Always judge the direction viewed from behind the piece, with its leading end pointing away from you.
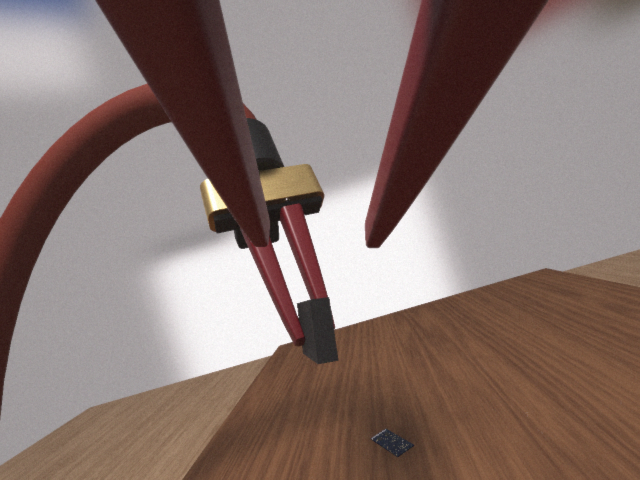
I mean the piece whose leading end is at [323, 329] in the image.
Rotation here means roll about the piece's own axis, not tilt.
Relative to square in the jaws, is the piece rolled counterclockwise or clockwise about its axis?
counterclockwise
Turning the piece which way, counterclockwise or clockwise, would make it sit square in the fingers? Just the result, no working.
clockwise
